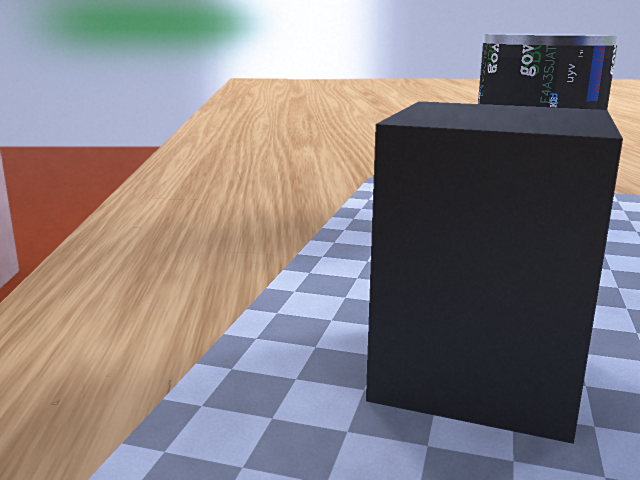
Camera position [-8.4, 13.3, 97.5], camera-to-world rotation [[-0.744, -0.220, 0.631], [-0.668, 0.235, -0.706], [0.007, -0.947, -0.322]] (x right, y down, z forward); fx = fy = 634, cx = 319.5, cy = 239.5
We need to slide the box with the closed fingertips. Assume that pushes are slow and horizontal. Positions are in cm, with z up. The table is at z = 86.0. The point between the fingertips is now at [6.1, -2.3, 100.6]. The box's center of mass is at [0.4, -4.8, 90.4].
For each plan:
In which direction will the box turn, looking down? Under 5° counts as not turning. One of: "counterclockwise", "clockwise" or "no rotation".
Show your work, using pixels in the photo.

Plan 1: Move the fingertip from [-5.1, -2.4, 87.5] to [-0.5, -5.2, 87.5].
Center of mass: [487, 254]
Path: [630, 435] to [510, 340]
Looking along the push, its line passes 0.9 cm right of the center of mass.
Pushing on the right turns it counterclockwise.
Answer: counterclockwise
